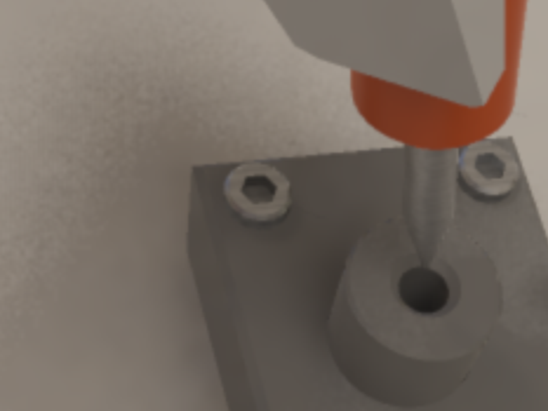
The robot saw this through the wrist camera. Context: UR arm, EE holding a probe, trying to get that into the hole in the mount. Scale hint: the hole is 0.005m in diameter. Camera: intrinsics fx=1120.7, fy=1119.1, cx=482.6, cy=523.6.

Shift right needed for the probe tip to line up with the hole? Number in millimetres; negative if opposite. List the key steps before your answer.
Tip at (425, 265), hole at (425, 285)
Gap along the axis ≈ 3.8 mm
Pushed straight in, it lands at (416, 286)
Its miss has a component of 7.9 px left
Scale that way ≈ 10.68 px/mm
Offset = 7.9 / 10.68 = 0.7 mm
Answer: 0.7

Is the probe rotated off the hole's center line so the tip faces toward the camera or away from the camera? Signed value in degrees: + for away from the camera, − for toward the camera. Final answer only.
-6

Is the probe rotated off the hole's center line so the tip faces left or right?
Right

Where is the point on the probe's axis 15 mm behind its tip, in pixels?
(431, 138)

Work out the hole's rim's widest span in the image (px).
53 px

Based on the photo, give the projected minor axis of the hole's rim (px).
45 px

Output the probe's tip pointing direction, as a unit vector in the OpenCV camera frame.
[-0.08, 0.47, 0.88]

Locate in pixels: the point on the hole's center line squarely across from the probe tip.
(435, 264)

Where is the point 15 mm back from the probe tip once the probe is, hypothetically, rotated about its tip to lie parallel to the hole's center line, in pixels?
(468, 167)
